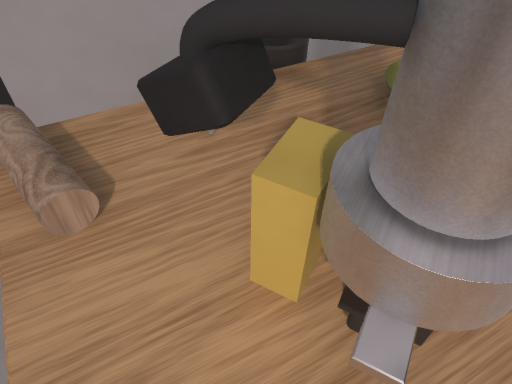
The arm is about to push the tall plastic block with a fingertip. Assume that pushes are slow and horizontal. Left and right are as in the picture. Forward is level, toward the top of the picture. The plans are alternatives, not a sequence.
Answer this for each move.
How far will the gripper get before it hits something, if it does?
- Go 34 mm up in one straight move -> All the way
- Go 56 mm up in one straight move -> All the way
